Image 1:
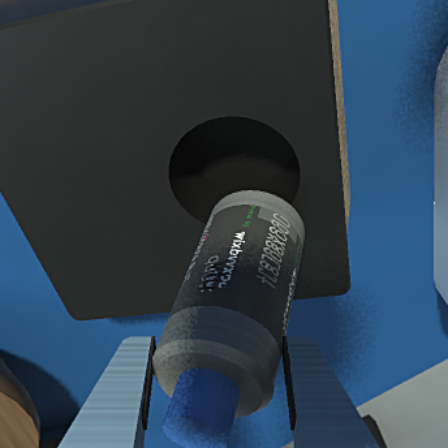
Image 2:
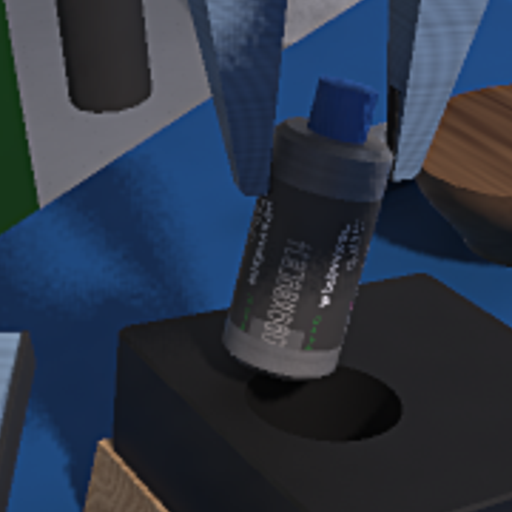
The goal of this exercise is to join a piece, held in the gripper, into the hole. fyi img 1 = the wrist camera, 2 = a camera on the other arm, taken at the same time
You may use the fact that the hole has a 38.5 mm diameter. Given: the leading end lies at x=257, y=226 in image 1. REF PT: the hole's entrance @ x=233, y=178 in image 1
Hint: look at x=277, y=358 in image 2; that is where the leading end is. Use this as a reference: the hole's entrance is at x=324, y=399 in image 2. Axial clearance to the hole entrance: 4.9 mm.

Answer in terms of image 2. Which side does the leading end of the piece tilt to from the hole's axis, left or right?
left

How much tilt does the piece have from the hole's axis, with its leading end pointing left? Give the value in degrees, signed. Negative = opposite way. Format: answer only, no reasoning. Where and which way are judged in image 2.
7

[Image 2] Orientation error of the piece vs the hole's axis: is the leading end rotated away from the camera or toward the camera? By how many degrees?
toward, 6°

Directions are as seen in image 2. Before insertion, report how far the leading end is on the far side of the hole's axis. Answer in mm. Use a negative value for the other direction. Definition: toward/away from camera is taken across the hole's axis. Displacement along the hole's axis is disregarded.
8.9
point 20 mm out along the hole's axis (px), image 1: x=229, y=218
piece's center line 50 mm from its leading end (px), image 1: x=218, y=357
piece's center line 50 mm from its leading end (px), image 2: x=327, y=167
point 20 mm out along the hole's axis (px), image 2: x=334, y=326
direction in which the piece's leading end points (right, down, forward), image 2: [-0.25, 0.94, 0.23]
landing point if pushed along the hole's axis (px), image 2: x=275, y=375
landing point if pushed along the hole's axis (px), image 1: x=258, y=216
